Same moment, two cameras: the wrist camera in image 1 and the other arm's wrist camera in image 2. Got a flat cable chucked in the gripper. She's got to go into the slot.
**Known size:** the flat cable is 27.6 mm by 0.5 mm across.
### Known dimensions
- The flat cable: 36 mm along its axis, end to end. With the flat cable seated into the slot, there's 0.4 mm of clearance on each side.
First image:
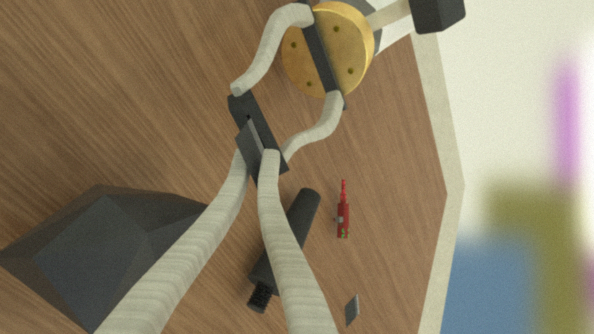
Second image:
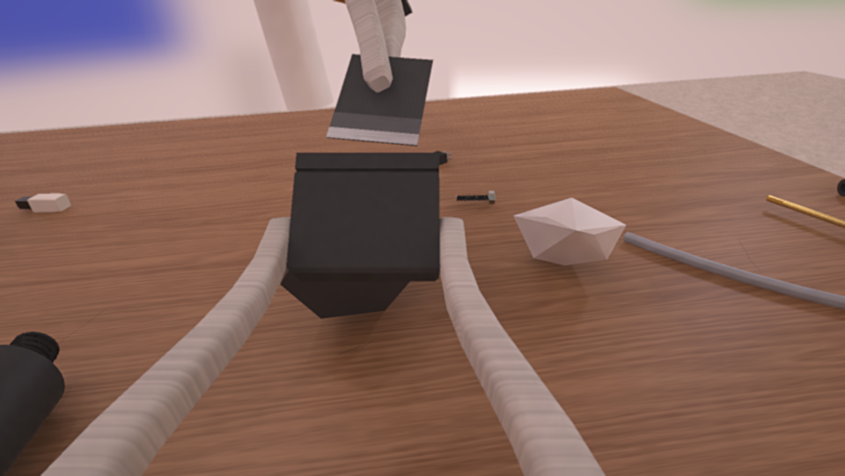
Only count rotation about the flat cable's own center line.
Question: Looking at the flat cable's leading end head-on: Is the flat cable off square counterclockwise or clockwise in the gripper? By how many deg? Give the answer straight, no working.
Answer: 23° clockwise
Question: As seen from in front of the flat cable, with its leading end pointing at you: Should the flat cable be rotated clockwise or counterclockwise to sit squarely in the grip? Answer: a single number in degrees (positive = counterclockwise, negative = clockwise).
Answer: +23
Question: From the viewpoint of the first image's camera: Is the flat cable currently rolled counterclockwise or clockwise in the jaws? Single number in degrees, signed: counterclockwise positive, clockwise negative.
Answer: +23
